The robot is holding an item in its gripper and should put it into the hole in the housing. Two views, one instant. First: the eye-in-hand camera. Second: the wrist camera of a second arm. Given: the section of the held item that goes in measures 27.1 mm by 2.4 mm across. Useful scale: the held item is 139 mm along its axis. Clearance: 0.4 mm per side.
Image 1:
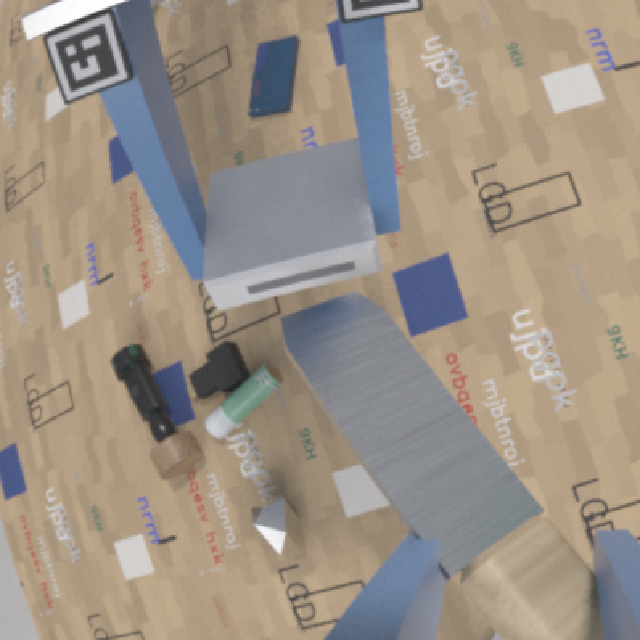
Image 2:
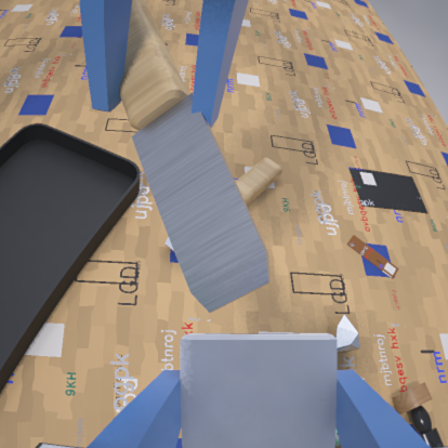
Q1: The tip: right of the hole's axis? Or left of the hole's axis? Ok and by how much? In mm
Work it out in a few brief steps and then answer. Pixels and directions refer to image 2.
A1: Tip at (238, 298), hole at (252, 334)
Gap along the axis ≈ 10.6 mm
Pushed straight in, it lands at (238, 334)
Its miss has a component of 13.6 px left
Scale that way ≈ 3.41 px/mm
Offset = 13.6 / 3.41 = 4.0 mm
=> 4.0 mm left
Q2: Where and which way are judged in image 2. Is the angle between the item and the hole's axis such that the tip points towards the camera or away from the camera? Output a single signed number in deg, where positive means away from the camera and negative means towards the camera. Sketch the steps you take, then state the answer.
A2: If it were straight, the item would be seen about 92° from end-on
It's seen about 100° from end-on
Its tail end leans 100 - 92 = 8° away from the camera, so its tip points towards the camera
=> -8
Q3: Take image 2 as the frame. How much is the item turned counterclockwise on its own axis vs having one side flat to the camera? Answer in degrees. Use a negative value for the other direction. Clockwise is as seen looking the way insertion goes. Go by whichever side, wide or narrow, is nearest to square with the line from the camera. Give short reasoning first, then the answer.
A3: Across its tip, its midline runs from (210, 312) to (269, 282)
Square to the camera, that would run from (206, 312) to (271, 284)
So it's rolled about 22° clockwise
=> -22
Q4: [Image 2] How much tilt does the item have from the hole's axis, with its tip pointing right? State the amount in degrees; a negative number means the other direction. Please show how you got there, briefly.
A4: Tip at (238, 298)
50 mm back along its center line: (180, 159)
If it were straight, that would be at (240, 138)
The difference has a component of 61.1 px left
At about 3.11 px/mm, that's 61.1 / 3.11 = 19.6 mm
Its tail end leans asin(19.6 / 50) = 23° that way, so its tip points right
=> 23
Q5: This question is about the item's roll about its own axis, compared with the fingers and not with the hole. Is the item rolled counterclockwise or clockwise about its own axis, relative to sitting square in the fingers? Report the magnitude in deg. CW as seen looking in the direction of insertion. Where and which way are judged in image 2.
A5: 29 deg clockwise
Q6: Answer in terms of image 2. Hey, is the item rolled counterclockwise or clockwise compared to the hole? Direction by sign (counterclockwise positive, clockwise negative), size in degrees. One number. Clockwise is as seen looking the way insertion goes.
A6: -22
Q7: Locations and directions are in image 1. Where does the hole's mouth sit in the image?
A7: (300, 277)
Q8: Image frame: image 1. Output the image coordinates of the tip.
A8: (318, 305)
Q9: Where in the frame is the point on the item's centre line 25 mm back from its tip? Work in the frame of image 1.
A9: (374, 382)
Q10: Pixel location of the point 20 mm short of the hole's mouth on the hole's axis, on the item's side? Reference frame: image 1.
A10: (306, 342)
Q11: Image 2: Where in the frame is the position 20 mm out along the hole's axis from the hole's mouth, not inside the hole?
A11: (252, 266)
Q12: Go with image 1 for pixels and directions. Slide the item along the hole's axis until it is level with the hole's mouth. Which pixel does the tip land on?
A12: (315, 272)
